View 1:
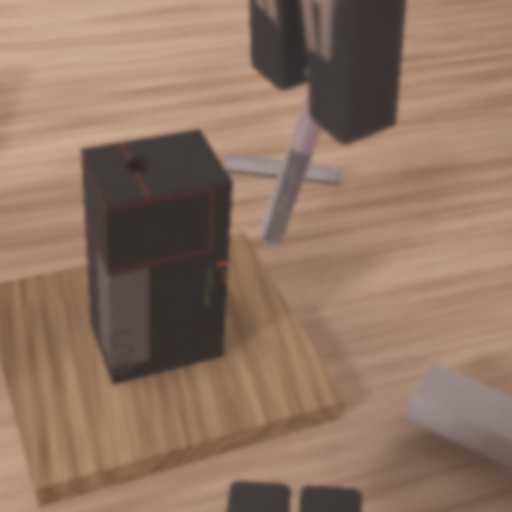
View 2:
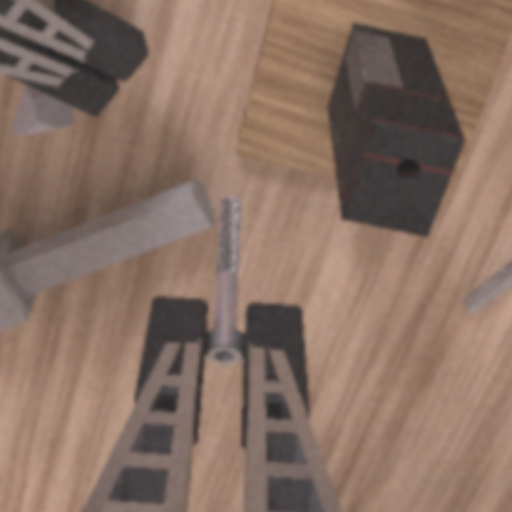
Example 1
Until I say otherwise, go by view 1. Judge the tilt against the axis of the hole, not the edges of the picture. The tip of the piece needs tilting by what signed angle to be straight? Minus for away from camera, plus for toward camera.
-9°
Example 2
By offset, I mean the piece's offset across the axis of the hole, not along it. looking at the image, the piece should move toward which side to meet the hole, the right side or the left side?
the left side
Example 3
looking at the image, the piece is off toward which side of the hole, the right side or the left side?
the right side
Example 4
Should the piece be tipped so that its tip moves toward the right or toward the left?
Its tip should move toward the right.
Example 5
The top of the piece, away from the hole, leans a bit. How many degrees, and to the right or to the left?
13° to the right
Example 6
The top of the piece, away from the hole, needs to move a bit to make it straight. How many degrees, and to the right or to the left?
13° to the left
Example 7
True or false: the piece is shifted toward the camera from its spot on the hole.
True
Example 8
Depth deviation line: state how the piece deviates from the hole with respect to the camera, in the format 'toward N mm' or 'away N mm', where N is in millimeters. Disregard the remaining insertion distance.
toward 25.4 mm
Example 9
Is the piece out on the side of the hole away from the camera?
No
